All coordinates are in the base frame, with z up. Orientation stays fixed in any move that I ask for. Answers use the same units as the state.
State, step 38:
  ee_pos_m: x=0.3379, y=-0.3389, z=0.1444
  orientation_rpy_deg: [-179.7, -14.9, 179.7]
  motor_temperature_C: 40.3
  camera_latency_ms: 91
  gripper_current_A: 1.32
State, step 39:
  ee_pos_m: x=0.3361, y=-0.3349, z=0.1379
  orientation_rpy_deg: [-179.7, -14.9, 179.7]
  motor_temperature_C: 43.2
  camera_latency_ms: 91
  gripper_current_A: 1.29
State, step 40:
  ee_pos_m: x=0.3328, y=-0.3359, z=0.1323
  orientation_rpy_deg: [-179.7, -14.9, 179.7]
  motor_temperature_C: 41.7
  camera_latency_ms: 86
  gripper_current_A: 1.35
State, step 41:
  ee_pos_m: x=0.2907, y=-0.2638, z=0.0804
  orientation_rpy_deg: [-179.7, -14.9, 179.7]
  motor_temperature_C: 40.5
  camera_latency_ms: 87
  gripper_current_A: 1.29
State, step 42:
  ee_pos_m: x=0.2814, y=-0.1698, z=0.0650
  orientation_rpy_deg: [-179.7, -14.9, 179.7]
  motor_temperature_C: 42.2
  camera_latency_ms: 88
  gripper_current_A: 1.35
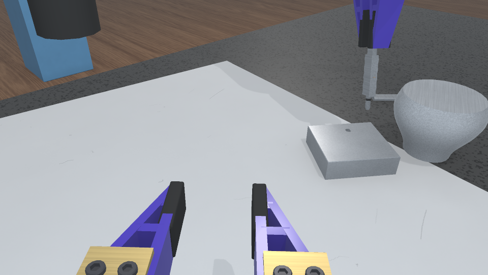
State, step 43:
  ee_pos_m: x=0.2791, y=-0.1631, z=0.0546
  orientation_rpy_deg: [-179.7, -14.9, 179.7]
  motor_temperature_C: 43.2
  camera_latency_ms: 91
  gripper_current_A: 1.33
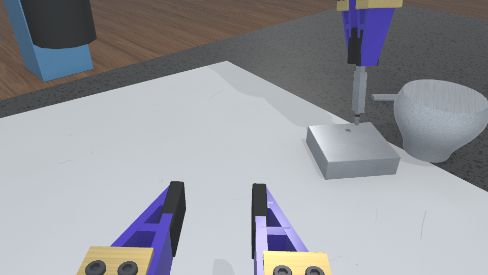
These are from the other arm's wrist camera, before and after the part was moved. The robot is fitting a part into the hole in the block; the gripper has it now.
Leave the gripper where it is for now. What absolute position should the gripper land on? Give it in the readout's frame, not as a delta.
x=0.2791, y=-0.1631, z=0.0546
